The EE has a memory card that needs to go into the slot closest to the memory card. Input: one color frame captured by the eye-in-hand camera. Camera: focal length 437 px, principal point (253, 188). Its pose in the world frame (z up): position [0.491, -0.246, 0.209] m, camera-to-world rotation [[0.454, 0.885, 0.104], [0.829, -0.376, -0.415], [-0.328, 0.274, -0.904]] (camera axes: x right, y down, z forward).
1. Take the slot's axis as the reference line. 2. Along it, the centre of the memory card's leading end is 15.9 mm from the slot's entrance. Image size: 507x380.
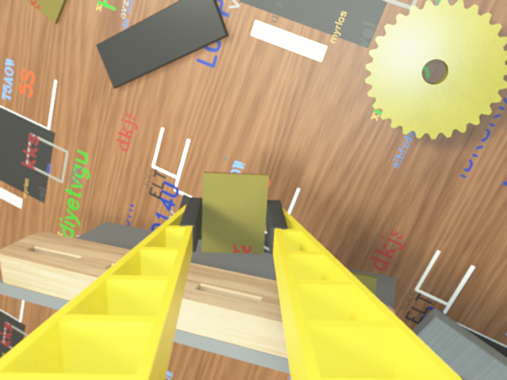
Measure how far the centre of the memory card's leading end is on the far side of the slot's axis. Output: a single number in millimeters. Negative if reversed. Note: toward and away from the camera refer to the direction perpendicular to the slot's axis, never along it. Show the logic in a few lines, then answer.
Leading end at (232, 252), slot at (228, 293)
Gap along the axis ≈ 15.9 mm
Pushed straight in, it lands at (231, 288)
Its miss has a component of 5.0 px further from the camera
Scale that way ≈ 1.33 px/mm
Offset = 5.0 / 1.33 = 3.8 mm
=> 3.8

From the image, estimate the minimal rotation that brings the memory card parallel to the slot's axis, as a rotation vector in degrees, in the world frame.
[0, 0, 1]

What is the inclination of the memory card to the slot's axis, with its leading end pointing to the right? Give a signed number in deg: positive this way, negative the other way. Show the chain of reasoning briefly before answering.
Leading end at (232, 252)
30 mm back along its center line: (235, 178)
If it were straight, that would be at (235, 178)
The difference has a component of 0.7 px to the right
At about 2.71 px/mm, that's 0.7 / 2.71 = 0.3 mm
Its back end leans asin(0.3 / 30) = 1° that way, so its leading end points to the left
=> -1

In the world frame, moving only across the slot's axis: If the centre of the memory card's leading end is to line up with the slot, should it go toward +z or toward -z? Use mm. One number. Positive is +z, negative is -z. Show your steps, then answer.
Move to the right ≈ -1.3 mm, along [0.49, 0.80, -0.36]
Move further from the camera ≈ -3.8 mm, along [-0.19, -0.31, -0.93]
z: -1.3 × -0.36 + -3.8 × -0.93 = 4.0 mm
=> 4.0

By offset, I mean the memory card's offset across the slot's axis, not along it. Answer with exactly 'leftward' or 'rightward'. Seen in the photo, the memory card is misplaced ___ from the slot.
rightward

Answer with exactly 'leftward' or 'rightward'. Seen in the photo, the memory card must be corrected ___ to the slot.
leftward

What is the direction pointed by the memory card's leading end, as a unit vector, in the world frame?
[0.85, -0.53, 0.00]

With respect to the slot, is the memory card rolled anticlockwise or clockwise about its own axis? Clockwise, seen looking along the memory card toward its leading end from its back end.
Anticlockwise

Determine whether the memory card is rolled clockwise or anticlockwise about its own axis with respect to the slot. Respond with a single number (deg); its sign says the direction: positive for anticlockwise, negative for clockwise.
21

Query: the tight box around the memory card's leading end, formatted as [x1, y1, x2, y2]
[201, 249, 263, 254]

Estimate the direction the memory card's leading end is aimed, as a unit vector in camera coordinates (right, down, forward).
[-0.05, 0.95, 0.31]

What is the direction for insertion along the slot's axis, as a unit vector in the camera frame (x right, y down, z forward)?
[-0.04, 0.95, 0.30]

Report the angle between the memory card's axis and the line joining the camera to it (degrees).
64

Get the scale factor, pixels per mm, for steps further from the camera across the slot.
1.4
